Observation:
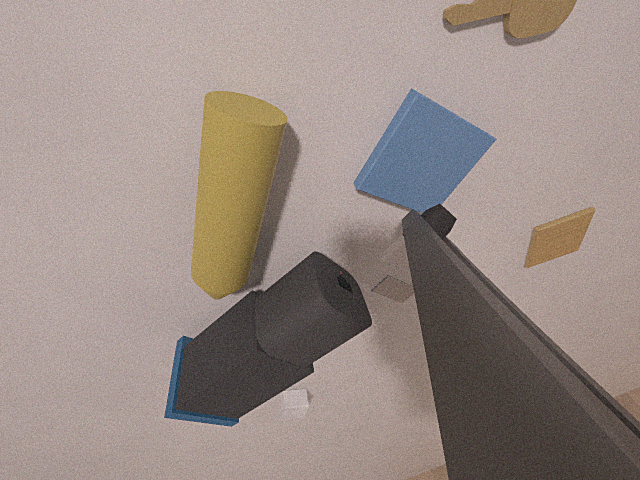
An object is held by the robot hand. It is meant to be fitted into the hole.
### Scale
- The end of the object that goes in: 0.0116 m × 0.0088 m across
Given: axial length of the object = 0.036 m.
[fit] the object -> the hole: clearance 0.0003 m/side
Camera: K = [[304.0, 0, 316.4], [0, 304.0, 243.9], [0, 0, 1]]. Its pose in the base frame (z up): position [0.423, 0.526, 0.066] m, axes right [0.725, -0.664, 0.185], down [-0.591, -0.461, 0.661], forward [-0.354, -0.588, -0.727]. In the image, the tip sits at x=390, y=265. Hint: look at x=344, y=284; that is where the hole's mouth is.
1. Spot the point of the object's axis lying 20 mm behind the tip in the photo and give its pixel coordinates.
x=421, y=236
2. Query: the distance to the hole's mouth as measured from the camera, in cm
16.4 cm
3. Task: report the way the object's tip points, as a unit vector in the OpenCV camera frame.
[-0.62, 0.69, 0.38]
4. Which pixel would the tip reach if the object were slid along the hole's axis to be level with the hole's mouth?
x=348, y=294
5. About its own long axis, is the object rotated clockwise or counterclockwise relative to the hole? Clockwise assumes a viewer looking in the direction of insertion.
Clockwise
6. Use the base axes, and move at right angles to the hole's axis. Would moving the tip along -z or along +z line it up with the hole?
-z
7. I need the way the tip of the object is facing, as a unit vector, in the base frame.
[-0.99, -0.13, 0.07]
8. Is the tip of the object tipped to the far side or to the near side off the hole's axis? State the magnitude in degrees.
3° to the far side
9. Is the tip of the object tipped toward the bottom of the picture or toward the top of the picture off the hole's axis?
Down
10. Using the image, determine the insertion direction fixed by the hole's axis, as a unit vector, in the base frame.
[-1.00, 0.00, 0.00]
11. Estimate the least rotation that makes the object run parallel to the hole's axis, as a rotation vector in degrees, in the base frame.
[0, -4, -8]
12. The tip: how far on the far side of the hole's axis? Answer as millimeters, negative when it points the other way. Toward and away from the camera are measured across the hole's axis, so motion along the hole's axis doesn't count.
-4.6
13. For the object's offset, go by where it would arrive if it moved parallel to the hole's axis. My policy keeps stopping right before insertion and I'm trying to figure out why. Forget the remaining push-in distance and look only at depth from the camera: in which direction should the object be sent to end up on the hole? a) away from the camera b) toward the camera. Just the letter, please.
a
